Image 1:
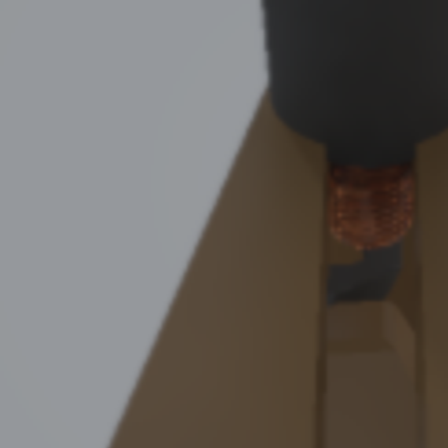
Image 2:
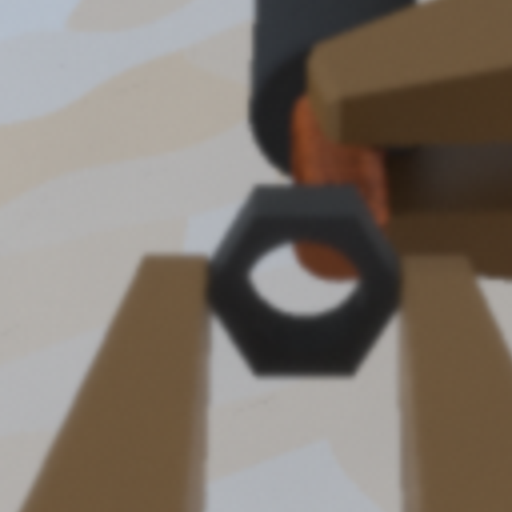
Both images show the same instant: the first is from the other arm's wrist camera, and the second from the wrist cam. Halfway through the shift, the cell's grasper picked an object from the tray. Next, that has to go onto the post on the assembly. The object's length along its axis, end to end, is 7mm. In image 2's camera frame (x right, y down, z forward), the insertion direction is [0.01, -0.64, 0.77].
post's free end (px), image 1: [369, 212]

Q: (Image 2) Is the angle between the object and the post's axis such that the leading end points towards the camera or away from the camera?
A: away

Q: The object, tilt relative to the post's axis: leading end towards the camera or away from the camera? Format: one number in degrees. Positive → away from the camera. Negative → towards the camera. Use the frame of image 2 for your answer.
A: 13
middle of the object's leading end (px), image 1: [334, 223]
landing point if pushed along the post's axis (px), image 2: [305, 212]
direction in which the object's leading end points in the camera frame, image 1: [0.23, -0.51, -0.83]

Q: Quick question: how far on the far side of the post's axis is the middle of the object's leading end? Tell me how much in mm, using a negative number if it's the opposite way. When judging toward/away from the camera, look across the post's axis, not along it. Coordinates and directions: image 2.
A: -3.2

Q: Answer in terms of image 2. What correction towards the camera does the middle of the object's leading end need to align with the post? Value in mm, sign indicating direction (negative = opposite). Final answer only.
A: -3.2

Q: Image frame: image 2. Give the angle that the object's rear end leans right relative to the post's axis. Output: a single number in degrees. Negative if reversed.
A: 0
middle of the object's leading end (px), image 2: [304, 262]
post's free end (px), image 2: [339, 245]
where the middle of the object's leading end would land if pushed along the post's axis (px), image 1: [333, 185]
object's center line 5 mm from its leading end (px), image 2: [304, 288]
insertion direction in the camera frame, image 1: [0.00, -0.52, -0.85]
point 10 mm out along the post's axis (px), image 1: [369, 266]
